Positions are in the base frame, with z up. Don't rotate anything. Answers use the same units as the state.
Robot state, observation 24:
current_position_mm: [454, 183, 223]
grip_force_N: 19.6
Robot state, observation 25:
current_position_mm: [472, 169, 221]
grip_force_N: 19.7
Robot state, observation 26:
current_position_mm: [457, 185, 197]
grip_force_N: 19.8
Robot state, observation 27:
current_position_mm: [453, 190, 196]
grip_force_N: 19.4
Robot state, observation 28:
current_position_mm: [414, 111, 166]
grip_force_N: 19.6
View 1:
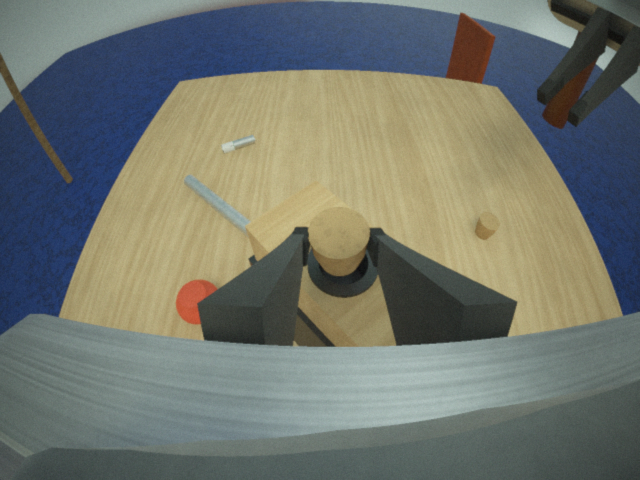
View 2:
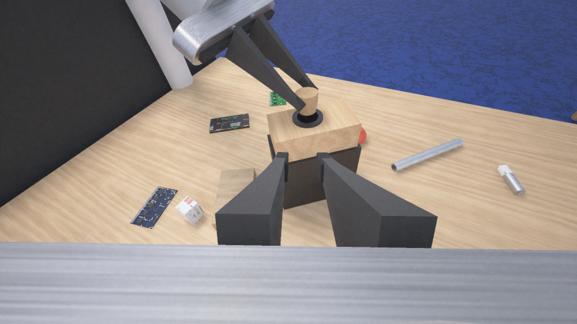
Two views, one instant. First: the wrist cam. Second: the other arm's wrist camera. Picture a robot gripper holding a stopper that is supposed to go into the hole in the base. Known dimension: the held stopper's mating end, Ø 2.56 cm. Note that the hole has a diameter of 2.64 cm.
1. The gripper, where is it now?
[414, 111, 166]

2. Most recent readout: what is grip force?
19.6 N
